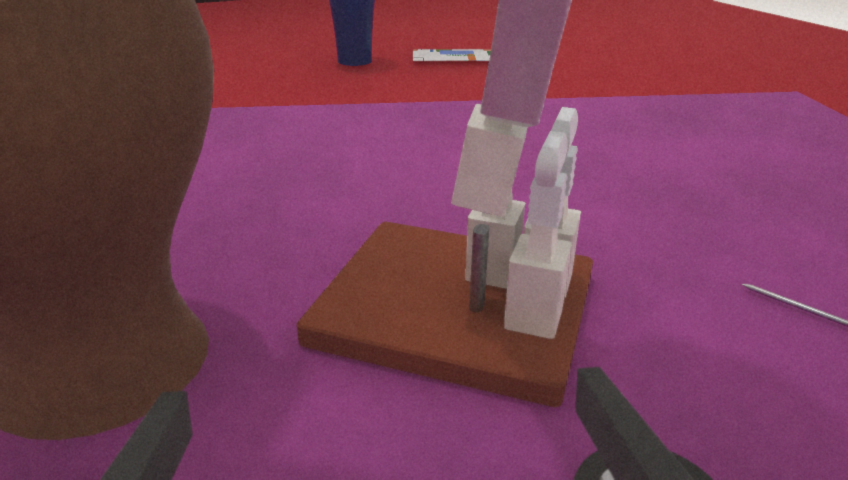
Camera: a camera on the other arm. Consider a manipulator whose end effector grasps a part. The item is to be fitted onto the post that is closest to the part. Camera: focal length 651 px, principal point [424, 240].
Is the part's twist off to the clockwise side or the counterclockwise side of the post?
counterclockwise
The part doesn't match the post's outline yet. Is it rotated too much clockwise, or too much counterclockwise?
It's rotated too much counterclockwise.
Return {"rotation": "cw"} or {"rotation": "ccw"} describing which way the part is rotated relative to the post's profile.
{"rotation": "ccw"}
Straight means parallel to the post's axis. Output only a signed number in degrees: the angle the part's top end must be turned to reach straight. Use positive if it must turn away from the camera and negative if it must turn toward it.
2
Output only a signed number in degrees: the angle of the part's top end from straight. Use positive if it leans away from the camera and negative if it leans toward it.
-2
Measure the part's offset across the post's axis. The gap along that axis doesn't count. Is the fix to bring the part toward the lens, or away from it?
Toward the lens, 1 mm.
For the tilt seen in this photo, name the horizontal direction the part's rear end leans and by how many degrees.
Right, 9°
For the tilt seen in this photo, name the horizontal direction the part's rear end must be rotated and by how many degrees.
Left, 9°
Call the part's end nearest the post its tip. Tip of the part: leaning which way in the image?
Left
